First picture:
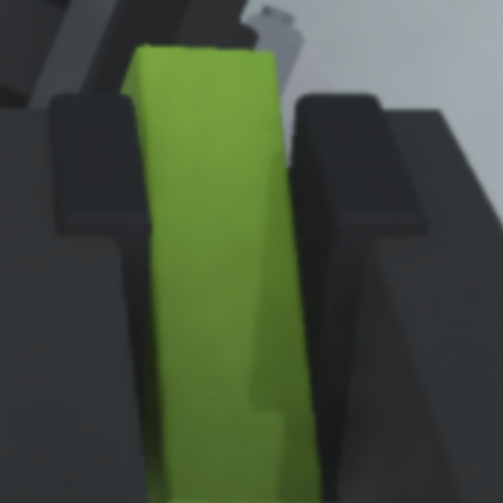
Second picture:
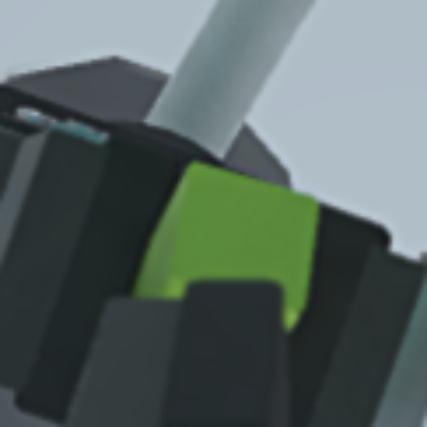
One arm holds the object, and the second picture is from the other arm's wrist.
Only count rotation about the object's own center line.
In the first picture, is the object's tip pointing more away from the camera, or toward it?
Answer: Away
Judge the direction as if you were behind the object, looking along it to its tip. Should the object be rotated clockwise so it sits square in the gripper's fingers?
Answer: No
